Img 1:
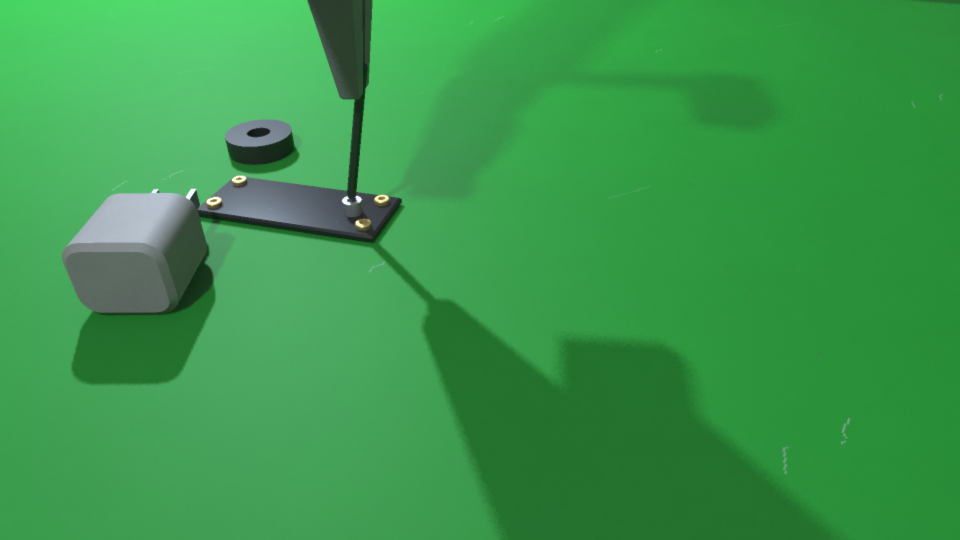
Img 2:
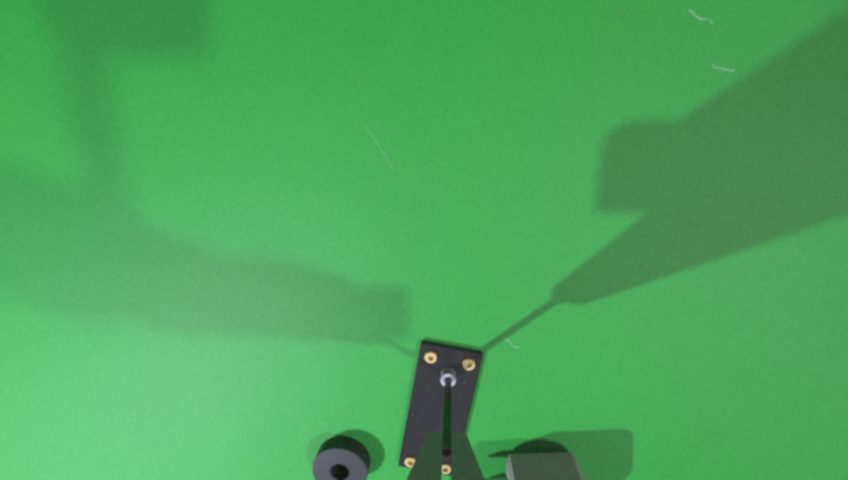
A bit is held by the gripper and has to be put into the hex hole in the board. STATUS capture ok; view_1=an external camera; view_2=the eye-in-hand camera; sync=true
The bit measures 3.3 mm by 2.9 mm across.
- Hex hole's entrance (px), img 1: [351, 200]
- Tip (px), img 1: [351, 196]
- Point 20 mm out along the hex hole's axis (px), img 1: [345, 148]
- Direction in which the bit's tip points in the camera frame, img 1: [-0.18, 0.79, 0.58]
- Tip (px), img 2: [448, 382]
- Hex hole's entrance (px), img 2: [448, 380]
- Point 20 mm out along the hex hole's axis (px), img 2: [447, 412]
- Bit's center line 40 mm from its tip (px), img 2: [447, 436]
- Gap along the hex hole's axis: 1.3 mm
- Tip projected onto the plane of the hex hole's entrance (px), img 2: [448, 380]
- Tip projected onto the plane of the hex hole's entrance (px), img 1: [351, 200]
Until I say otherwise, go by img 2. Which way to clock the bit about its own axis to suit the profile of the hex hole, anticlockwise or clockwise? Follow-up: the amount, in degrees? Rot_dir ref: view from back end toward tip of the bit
Unclear from this view: probably between 32° clockwise and 1° clockwise. I'd look again from closer, or from another side.
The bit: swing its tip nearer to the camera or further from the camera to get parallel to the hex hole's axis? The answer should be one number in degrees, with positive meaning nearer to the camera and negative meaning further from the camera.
11
